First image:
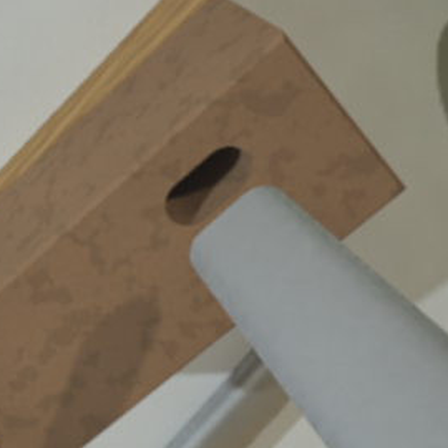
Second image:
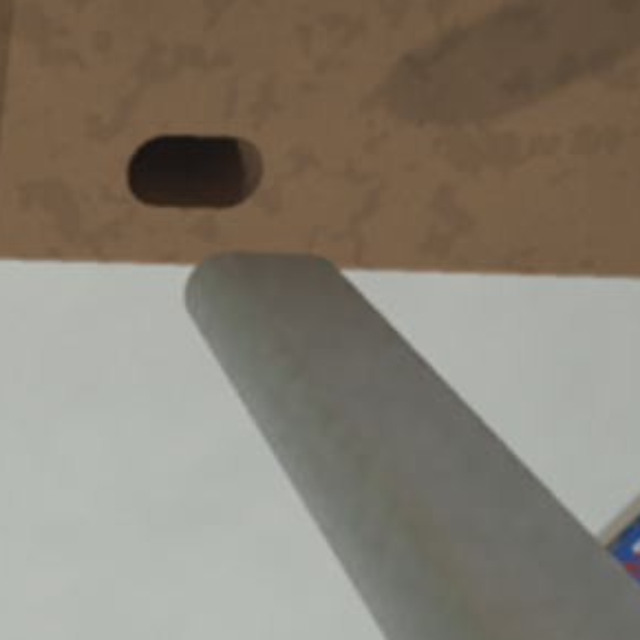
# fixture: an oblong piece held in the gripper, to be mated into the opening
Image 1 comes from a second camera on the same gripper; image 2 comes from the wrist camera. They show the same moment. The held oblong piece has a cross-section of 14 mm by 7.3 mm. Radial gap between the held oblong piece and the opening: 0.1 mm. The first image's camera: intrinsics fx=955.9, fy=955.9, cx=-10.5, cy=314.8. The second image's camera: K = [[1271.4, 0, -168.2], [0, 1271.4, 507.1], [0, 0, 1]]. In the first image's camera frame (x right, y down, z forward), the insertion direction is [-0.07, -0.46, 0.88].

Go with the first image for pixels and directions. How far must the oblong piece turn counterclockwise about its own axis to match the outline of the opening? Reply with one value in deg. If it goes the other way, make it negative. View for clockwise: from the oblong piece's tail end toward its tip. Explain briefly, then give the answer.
Across its tip, its midline runs from (196, 270) to (284, 194)
Matched to the opening, that would run from (196, 270) to (284, 194)
So it's rolled about 0°
Answer: 0
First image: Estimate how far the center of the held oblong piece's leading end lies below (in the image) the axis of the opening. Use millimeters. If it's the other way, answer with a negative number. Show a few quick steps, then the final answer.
Tip at (239, 233), opening at (207, 186)
Gap along the axis ≈ 24.1 mm
Pushed straight in, it lands at (189, 168)
Its miss has a component of 18.8 px up in the image
Scale that way ≈ 6.53 px/mm
Offset = 18.8 / 6.53 = 2.9 mm
Answer: -2.9
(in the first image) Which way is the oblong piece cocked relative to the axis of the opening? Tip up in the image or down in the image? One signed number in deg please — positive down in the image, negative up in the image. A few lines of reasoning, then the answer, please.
Tip at (239, 233)
30 mm back along its center line: (343, 344)
If it were straight, that would be at (335, 355)
The difference has a component of 10.0 px up in the image
At about 9.26 px/mm, that's 10.0 / 9.26 = 1.1 mm
Its tail end leans asin(1.1 / 30) = 2° that way, so its tip points down in the image
Answer: 2
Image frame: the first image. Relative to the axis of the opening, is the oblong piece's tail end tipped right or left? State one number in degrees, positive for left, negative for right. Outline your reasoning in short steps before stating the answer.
Tip at (239, 233)
30 mm back along its center line: (343, 344)
If it were straight, that would be at (335, 355)
The difference has a component of 6.7 px right
At about 10.2 px/mm, that's 6.7 / 10.2 = 0.7 mm
Its tail end leans asin(0.7 / 30) = 1° that way, so its tip points left
Answer: -1
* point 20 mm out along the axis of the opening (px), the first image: (250, 240)
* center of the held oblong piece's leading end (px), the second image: (262, 292)
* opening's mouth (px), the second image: (194, 172)
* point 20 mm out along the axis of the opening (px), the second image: (255, 231)
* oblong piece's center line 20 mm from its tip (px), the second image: (335, 387)
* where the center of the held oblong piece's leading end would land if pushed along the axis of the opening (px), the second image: (189, 212)
